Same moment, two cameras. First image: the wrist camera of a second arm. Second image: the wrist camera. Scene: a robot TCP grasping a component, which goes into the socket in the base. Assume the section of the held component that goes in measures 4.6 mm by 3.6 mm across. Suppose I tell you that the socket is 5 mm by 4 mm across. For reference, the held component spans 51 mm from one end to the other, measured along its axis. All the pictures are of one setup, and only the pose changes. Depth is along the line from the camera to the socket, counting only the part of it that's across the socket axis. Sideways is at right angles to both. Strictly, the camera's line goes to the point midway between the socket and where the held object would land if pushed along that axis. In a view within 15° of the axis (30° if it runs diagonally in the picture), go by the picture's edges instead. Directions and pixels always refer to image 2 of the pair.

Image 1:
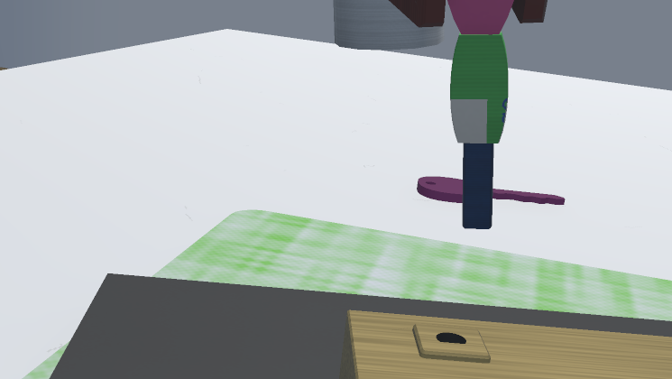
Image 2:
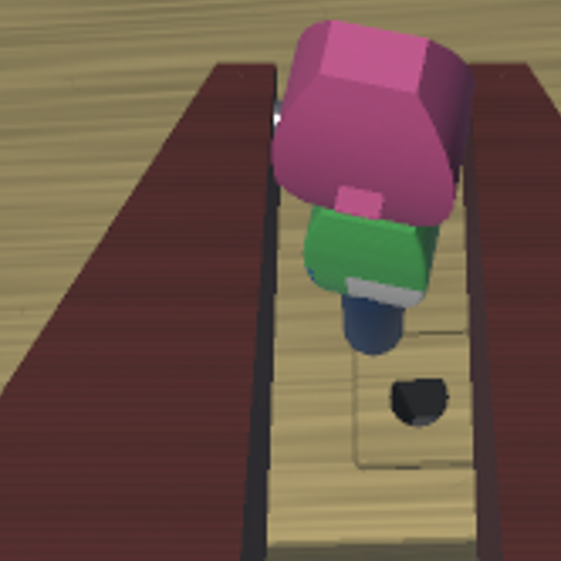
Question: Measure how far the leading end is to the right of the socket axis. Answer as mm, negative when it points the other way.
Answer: -0.6

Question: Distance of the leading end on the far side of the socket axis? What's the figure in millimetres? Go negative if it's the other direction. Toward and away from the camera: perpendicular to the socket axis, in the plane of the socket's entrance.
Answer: 1.1

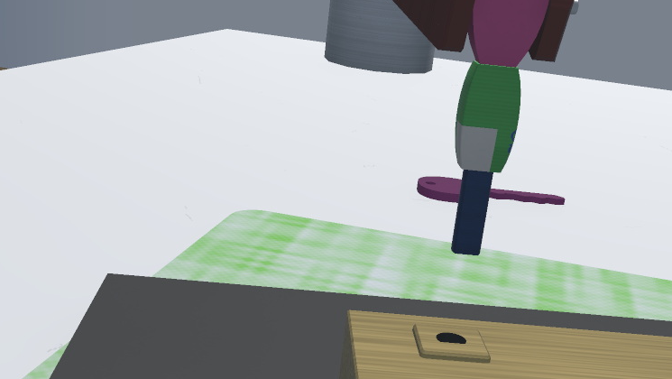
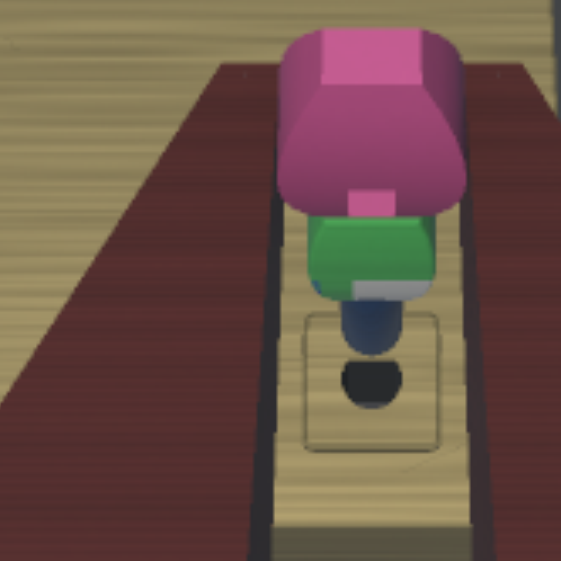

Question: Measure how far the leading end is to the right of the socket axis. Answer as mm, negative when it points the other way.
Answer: 0.0

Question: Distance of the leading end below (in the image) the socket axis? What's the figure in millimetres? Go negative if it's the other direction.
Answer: 0.0

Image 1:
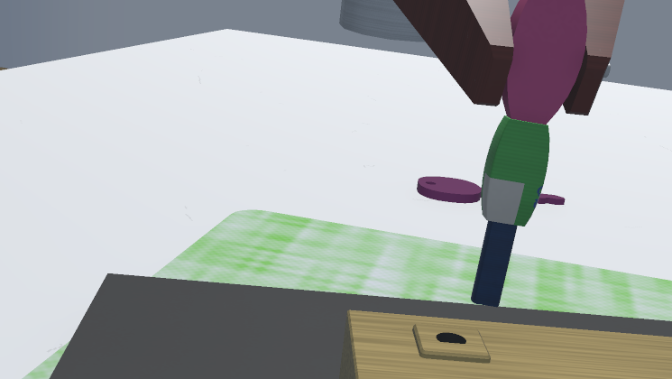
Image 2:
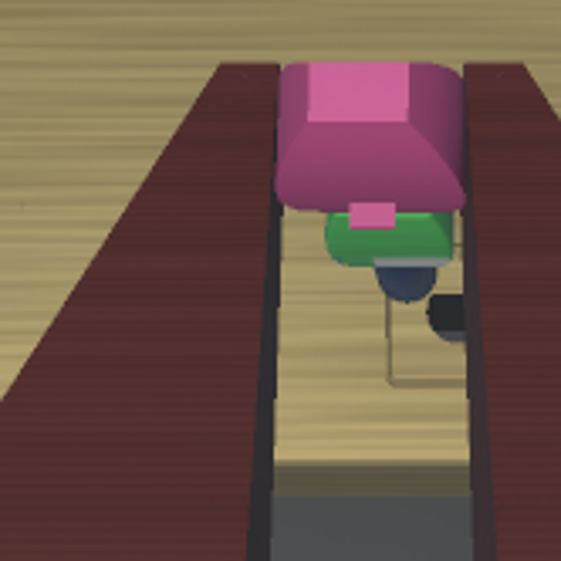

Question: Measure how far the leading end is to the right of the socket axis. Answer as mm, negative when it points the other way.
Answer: -4.1

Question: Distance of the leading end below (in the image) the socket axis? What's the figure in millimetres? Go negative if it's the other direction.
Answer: -1.2
